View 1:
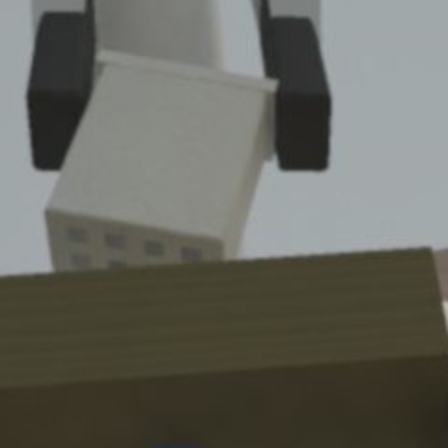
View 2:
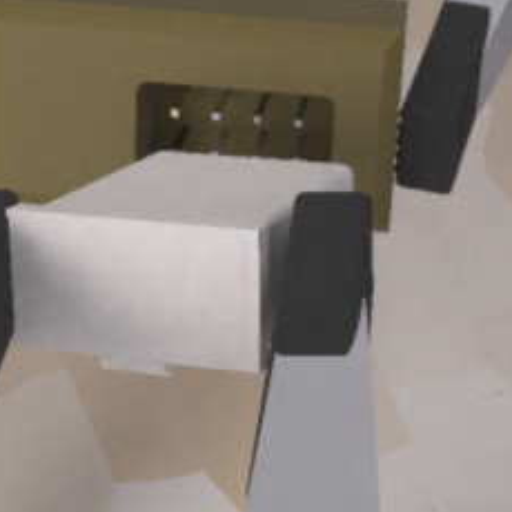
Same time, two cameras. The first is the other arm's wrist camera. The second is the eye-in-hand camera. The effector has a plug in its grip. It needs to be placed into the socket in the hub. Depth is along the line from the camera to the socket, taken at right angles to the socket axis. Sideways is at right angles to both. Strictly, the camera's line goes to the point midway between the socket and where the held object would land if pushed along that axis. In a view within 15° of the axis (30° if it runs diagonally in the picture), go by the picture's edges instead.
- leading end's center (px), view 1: (135, 258)
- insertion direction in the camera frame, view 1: [0.14, 0.75, -0.65]
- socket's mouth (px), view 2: (233, 142)

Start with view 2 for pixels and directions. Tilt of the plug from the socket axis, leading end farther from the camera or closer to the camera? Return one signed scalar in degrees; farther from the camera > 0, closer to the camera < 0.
0

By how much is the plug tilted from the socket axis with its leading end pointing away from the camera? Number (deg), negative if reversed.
0
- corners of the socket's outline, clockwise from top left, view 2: (136, 80), (336, 96), (328, 202), (133, 186)

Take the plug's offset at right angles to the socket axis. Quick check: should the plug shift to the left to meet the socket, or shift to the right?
It should shift to the left.

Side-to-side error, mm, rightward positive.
4.1 mm
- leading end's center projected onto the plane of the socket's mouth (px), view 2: (269, 164)

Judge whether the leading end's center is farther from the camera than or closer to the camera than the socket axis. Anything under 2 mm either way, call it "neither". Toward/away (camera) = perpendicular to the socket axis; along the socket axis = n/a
neither
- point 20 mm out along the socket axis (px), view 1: (167, 215)
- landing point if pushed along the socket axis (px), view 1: (135, 359)
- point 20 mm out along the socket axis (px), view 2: (207, 206)
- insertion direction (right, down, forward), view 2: [0.03, -0.34, 0.94]
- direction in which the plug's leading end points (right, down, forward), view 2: [0.28, -0.23, 0.93]

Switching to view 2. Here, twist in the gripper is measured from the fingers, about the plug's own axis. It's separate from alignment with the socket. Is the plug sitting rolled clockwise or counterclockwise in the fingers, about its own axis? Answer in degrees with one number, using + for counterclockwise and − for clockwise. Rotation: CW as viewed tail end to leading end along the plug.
-1

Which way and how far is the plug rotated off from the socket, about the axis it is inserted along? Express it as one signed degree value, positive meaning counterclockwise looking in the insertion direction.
+5°
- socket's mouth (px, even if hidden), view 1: (170, 342)
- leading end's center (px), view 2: (252, 214)
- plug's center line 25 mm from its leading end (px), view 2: (139, 285)
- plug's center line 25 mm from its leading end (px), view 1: (187, 109)
